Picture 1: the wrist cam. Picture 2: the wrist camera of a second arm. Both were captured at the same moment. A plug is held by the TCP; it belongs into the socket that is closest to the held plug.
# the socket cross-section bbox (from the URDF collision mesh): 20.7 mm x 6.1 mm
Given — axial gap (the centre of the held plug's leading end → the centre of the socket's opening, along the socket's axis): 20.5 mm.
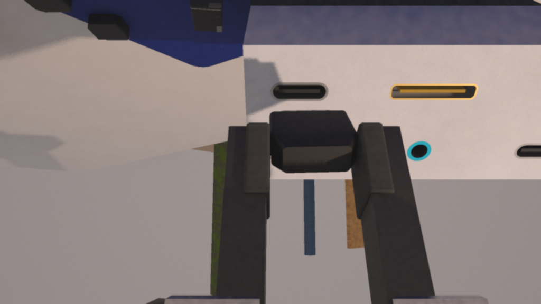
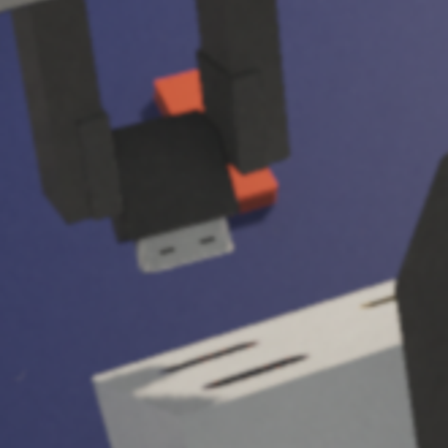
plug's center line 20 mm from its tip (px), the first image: [312, 143]
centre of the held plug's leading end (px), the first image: [305, 117]
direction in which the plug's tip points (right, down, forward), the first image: [-0.04, -0.47, 0.88]
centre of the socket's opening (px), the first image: [299, 91]
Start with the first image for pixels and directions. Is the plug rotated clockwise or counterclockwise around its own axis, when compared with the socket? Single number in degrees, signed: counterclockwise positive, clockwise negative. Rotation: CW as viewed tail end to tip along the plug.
0
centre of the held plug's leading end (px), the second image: [187, 262]
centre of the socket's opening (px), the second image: [209, 357]
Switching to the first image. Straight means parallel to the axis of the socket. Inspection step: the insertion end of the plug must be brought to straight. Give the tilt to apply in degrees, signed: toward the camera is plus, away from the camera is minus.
5°
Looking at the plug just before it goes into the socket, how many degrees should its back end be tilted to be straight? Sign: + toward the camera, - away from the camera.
-5°
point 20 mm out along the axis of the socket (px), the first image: [302, 116]
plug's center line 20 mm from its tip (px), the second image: [163, 168]
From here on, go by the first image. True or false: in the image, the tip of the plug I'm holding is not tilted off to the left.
False
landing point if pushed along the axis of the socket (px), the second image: [213, 356]
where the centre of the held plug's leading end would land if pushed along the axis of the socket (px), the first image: [301, 91]
